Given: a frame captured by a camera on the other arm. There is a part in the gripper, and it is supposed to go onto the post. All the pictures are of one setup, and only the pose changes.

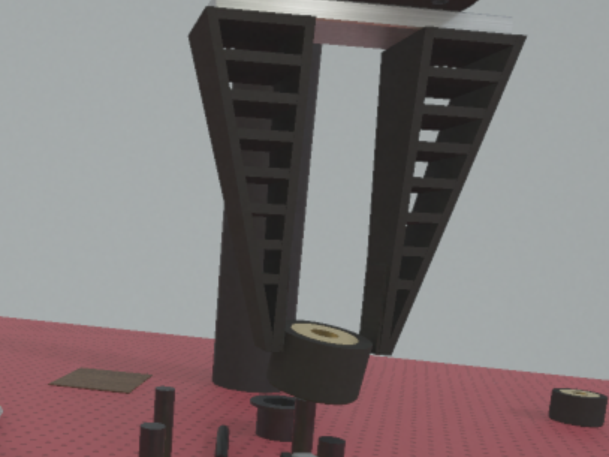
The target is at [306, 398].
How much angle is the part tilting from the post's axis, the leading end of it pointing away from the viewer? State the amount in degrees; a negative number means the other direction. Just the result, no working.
6
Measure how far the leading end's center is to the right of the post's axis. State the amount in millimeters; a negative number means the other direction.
1.2
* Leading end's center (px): [310, 387]
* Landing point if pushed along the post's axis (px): [309, 399]

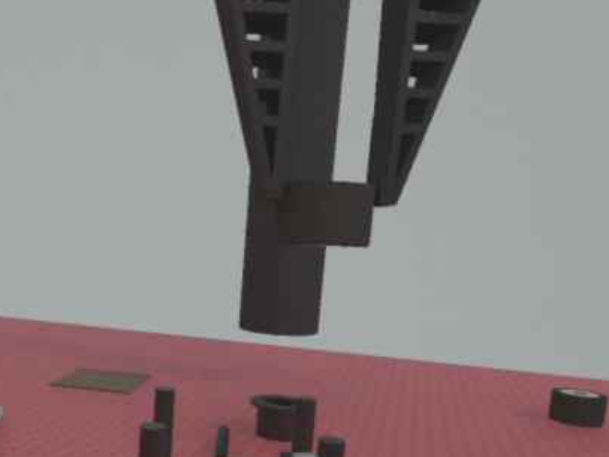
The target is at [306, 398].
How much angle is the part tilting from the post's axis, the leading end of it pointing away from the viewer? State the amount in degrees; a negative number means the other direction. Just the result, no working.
0
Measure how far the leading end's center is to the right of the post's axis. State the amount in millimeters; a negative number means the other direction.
0.0
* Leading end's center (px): [320, 245]
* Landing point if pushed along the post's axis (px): [306, 398]

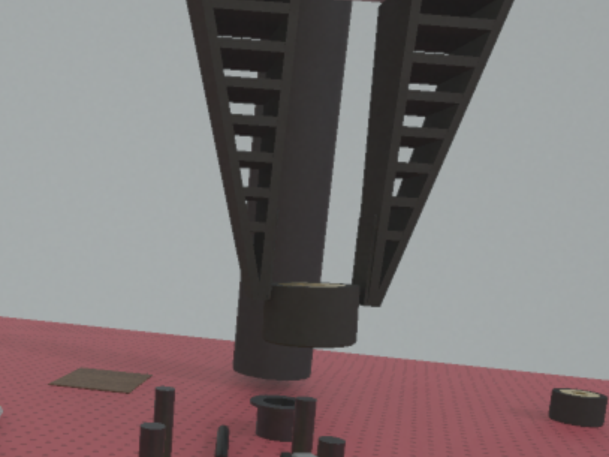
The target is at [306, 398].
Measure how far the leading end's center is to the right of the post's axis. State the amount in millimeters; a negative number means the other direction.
-0.9
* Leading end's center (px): [308, 341]
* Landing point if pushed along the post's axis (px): [303, 397]

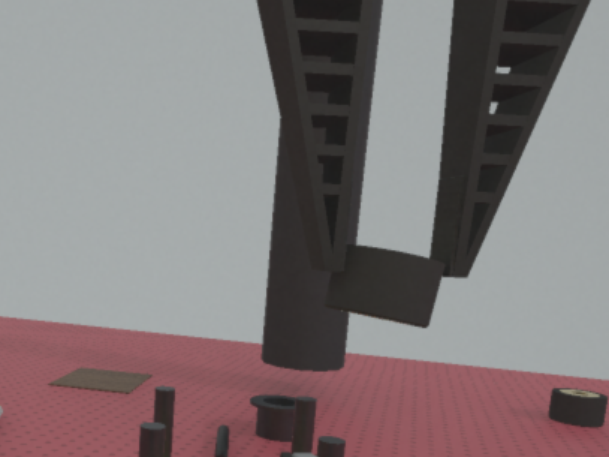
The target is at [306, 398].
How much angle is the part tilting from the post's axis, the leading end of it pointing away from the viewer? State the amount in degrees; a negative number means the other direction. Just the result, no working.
-5
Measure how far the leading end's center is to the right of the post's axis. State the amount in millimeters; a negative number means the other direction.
18.7
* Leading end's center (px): [374, 317]
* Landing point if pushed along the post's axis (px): [363, 415]

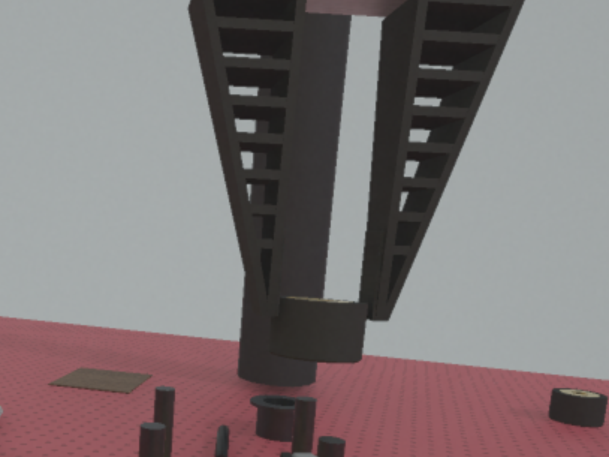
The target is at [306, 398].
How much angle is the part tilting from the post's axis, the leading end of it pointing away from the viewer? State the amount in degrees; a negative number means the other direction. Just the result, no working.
-2
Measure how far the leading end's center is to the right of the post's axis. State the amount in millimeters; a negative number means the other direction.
1.2
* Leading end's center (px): [313, 356]
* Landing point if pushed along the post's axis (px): [309, 398]

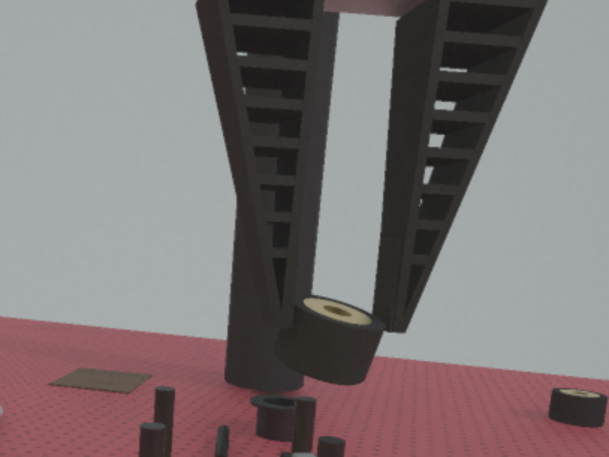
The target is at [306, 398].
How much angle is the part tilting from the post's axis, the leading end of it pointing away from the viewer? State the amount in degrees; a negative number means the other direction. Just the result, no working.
9
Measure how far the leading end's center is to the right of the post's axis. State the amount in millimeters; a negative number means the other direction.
2.8
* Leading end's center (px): [317, 364]
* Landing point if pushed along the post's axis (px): [314, 402]

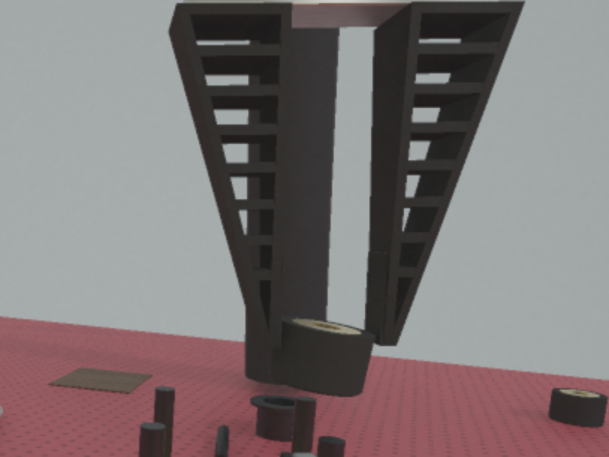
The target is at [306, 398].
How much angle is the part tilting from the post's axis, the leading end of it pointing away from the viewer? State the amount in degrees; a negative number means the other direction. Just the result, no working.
1
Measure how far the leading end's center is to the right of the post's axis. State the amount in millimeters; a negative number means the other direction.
2.0
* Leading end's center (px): [313, 382]
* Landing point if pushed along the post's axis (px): [311, 403]
